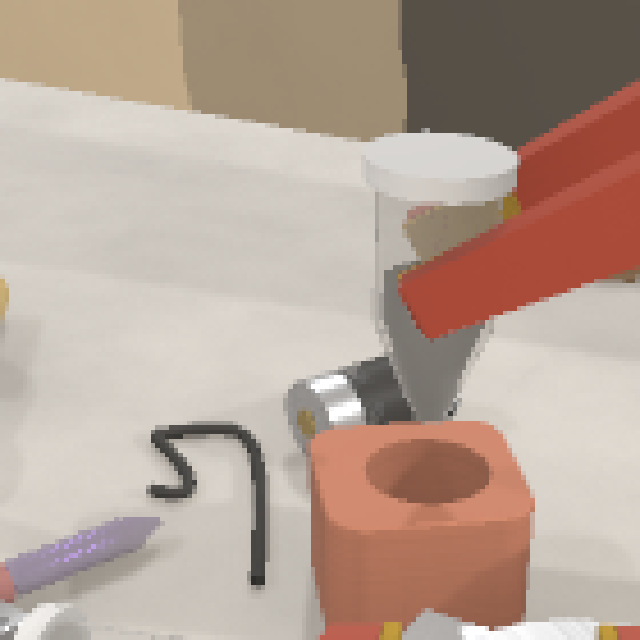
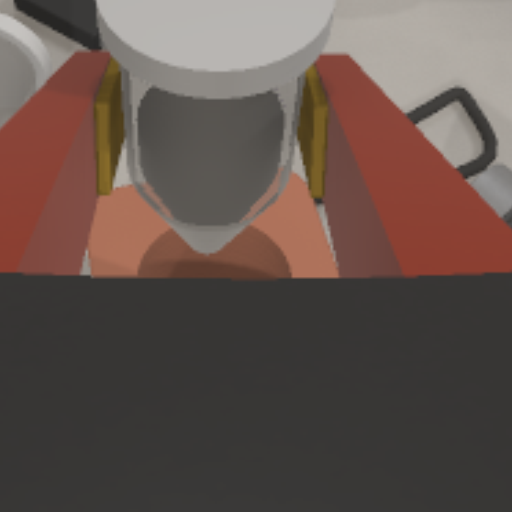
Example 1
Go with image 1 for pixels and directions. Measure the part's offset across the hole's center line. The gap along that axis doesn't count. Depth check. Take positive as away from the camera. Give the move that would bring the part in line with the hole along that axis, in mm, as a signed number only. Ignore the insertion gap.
+1.8

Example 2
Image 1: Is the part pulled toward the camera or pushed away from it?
pulled

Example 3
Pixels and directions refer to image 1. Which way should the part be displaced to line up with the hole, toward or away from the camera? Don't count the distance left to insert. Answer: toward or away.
away
